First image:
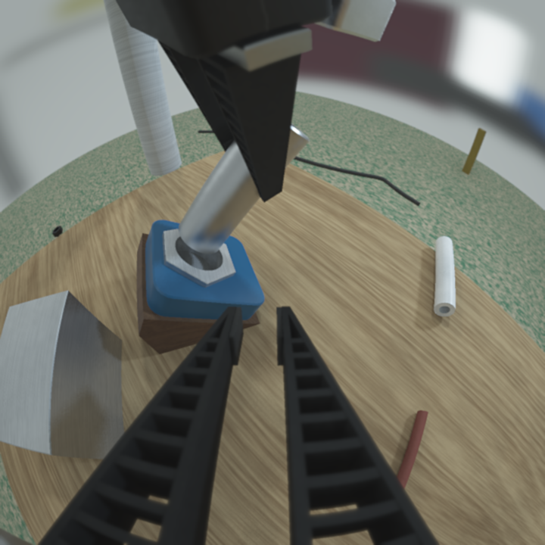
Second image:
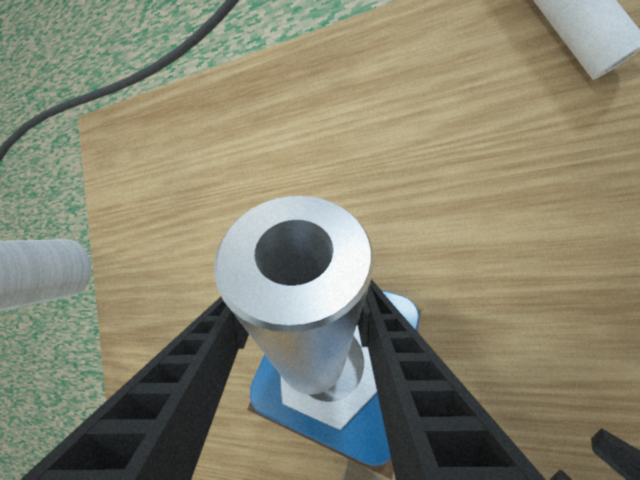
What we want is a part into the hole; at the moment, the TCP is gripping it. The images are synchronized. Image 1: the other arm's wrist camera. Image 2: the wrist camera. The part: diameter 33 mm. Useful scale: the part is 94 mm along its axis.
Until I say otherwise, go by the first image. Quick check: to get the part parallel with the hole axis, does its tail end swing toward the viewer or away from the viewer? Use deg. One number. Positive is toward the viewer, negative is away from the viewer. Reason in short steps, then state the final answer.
Tip at [199, 235]
50 mm back along its center line: [239, 179]
If it were straight, that would be at [234, 174]
The difference has a component of 1.2 px toward the viewer
At about 0.48 px/mm, that's 1.2 / 0.48 = 2.5 mm
Its tail end leans asin(2.5 / 50) = 3° that way, so its tip points away from the viewer
So: -3
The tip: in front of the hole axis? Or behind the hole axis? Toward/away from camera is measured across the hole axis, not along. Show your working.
Tip at [199, 235], hole at [199, 251]
Gap along the axis ≈ 7.6 mm
Pushed straight in, it lands at [195, 243]
Its miss has a component of 4.9 px away from the viewer
Scale that way ≈ 0.83 px/mm
Offset = 4.9 / 0.83 = 5.9 mm
So: Behind
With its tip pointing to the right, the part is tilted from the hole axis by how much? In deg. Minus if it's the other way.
-5
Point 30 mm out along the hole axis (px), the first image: [218, 217]
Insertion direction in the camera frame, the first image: [-0.54, 0.67, 0.51]
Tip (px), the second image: [311, 355]
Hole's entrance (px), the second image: [328, 360]
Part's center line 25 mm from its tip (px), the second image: [309, 341]
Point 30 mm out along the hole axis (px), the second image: [322, 347]
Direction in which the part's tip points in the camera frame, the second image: [0.01, 0.58, 0.81]
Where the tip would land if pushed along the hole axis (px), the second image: [313, 358]
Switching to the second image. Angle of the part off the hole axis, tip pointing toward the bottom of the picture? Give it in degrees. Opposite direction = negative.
+2
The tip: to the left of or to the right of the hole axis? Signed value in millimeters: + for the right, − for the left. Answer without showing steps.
-7.6
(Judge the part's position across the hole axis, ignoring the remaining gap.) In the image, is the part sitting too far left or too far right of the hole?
Left
